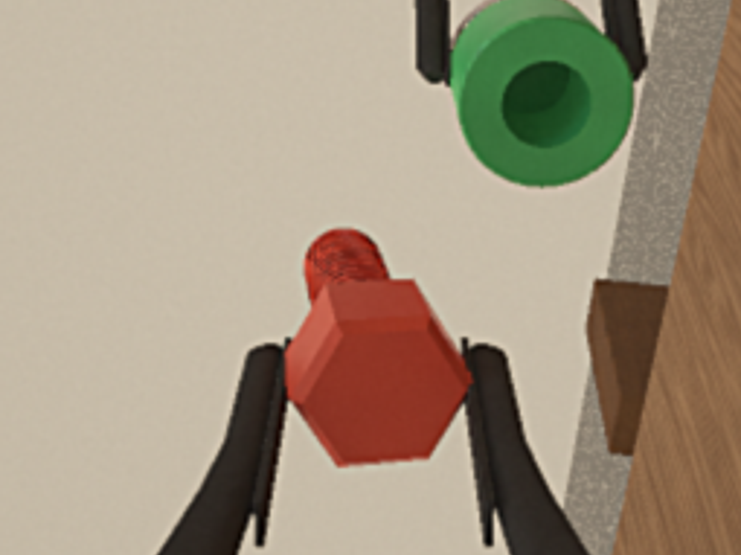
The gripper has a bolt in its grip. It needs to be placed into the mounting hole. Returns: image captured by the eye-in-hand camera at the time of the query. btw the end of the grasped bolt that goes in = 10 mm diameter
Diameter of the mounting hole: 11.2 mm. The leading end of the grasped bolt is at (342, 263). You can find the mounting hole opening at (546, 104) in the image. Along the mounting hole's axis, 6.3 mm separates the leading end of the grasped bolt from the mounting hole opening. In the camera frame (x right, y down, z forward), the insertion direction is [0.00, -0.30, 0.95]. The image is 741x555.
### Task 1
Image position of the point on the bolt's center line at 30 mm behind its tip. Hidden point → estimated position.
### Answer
(379, 378)

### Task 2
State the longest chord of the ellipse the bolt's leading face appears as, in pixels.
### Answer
78 px

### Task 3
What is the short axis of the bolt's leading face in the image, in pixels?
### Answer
71 px

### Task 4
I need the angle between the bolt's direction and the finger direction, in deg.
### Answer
9 degrees

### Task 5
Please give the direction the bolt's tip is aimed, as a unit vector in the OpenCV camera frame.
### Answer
[-0.16, -0.29, 0.94]

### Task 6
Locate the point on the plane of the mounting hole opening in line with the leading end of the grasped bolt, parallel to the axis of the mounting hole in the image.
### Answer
(343, 244)

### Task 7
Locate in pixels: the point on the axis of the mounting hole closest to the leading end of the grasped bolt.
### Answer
(554, 118)

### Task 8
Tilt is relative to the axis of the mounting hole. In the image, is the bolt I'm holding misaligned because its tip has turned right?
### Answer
No

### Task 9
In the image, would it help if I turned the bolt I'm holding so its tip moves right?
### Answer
Yes

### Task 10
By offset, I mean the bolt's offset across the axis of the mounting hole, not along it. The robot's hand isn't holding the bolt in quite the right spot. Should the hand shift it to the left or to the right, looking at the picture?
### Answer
It should shift it to the right.

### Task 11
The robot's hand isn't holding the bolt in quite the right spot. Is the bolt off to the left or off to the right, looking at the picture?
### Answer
It's off to the left.

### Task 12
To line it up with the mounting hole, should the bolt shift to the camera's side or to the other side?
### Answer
the camera's side

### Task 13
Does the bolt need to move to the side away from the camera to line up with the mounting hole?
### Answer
No
